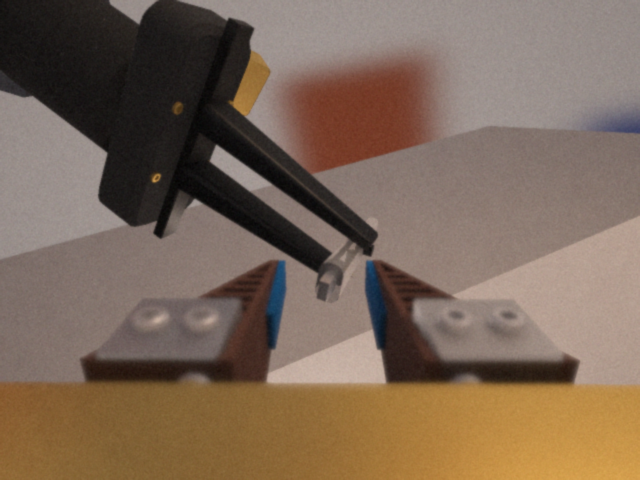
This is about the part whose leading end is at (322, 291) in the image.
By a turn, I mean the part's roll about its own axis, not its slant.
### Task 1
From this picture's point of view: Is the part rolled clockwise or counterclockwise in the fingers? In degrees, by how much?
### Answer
Counterclockwise, 20°
